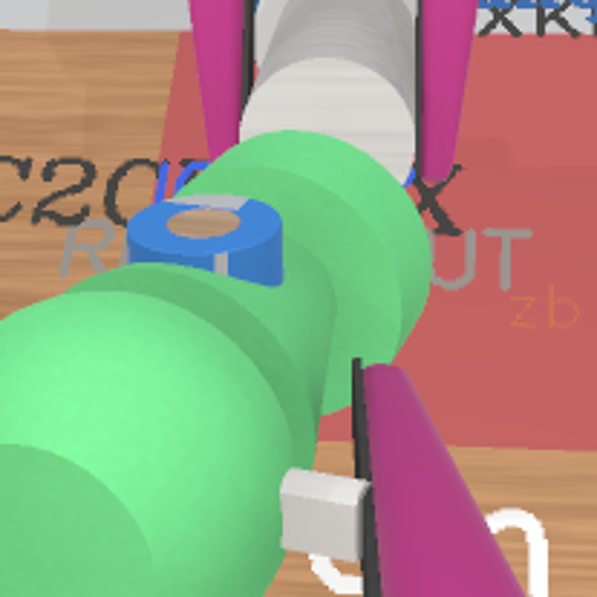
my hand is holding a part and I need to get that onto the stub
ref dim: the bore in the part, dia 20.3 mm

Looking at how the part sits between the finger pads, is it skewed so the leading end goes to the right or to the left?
Right
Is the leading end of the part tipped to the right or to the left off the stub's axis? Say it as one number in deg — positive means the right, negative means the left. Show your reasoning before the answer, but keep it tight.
Leading end at x=307, y=251
50 mm back along its center line: x=52, y=542
If it were straight, that would be at x=250, y=561
The difference has a component of 200.3 px to the left
At about 15.22 px/mm, that's 200.3 / 15.22 = 13.2 mm
Its tail end leans asin(13.2 / 50) = 15° that way, so its leading end points to the right
Final answer: 15
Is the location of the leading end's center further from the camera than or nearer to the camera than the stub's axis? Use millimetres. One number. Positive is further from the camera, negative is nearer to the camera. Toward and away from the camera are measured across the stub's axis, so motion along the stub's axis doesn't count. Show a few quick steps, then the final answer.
Leading end at x=307, y=251, stub at x=327, y=142
Gap along the axis ≈ 23.6 mm
Pushed straight on, it lands at x=323, y=168
Its miss has a component of 25.9 px further from the camera
Scale that way ≈ 8.31 px/mm
Offset = 25.9 / 8.31 = 3.1 mm
Final answer: 3.1
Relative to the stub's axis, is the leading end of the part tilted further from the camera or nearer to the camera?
Nearer
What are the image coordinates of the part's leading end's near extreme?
x=327, y=134
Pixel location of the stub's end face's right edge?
x=413, y=158
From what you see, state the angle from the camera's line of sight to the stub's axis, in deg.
20
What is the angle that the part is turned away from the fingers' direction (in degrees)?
20
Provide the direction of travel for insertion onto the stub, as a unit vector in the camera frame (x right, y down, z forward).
[0.06, -0.34, 0.94]
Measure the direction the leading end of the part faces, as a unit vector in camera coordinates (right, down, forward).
[0.32, -0.33, 0.89]
